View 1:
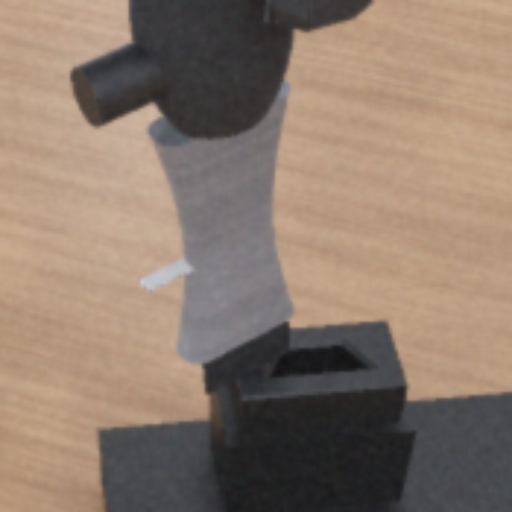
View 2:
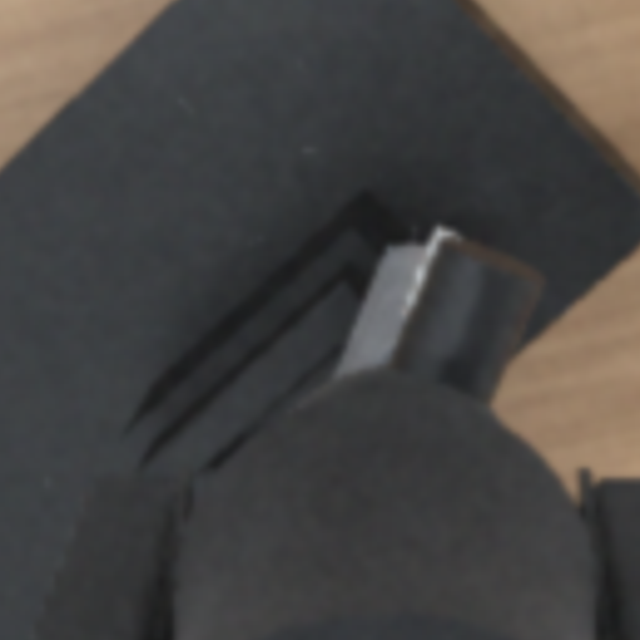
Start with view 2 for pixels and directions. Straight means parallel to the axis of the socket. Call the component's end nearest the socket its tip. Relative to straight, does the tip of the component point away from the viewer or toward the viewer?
away

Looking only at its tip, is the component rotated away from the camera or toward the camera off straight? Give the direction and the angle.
Away from the camera, 5°

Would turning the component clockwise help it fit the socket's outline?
Yes.

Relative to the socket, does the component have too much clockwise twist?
No.

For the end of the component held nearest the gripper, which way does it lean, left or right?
right

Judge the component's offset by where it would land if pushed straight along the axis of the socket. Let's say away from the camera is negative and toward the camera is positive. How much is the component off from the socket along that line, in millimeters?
+10.9 mm

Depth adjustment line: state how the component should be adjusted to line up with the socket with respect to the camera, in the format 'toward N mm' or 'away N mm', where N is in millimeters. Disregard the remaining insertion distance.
away 10.9 mm

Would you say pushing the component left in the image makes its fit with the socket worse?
No
